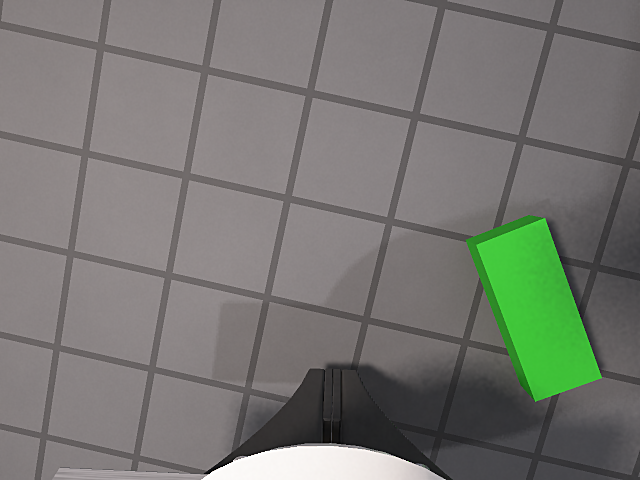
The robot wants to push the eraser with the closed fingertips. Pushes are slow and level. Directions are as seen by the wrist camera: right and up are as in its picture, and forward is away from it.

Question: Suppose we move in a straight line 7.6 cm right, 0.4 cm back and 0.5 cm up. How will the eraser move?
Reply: It slides, and turns counterclockwise by about 40° (seen from above).
